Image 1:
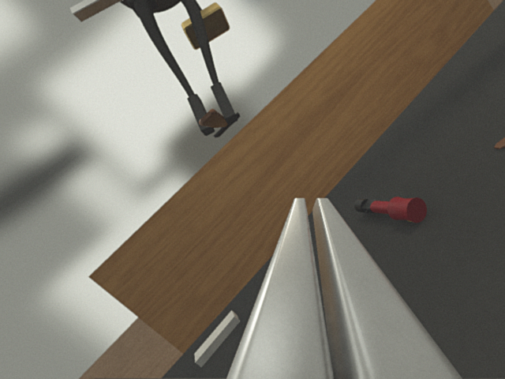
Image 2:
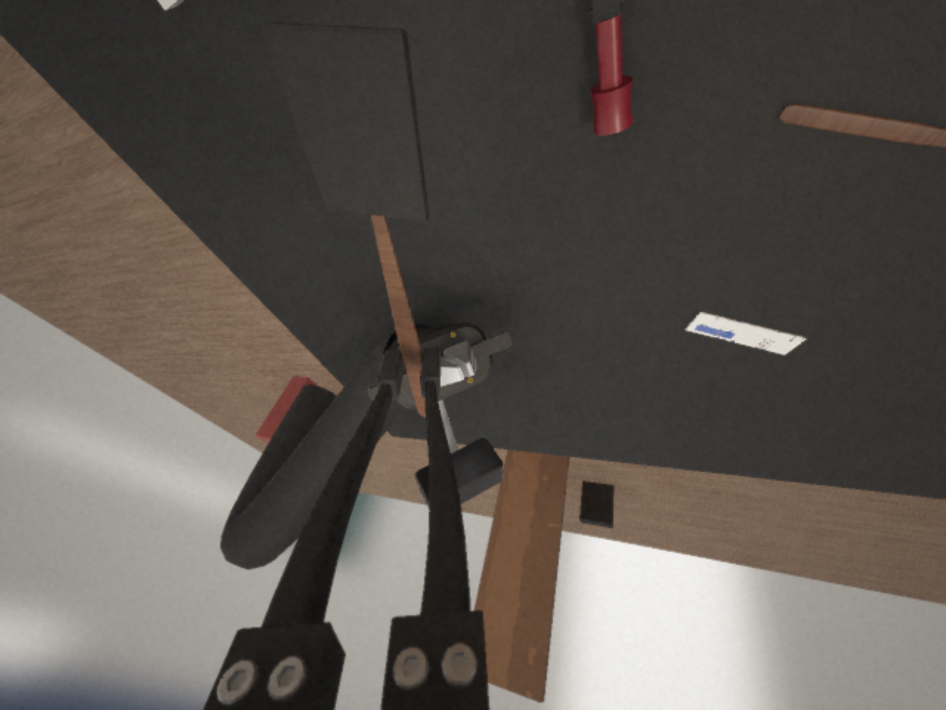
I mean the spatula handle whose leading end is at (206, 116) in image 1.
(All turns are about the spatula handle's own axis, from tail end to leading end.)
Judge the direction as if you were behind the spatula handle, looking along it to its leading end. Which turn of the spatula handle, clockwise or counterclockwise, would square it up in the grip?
Counterclockwise

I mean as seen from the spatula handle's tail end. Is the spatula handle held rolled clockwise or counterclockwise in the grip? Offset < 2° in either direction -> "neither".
Clockwise
